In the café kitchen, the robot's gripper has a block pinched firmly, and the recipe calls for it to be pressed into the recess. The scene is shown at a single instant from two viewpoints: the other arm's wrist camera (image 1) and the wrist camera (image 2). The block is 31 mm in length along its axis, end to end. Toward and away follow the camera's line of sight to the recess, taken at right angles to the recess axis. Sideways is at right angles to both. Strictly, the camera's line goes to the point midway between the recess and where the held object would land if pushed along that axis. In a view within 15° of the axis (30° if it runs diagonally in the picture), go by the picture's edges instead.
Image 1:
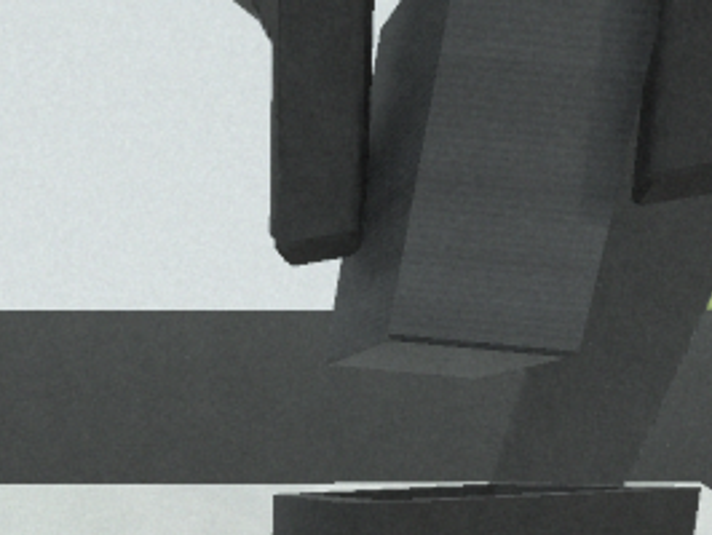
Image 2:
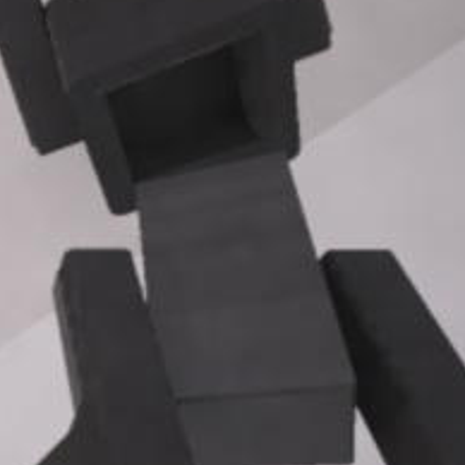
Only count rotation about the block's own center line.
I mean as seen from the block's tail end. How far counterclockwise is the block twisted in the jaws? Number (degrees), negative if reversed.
26
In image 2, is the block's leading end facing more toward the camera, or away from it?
Away
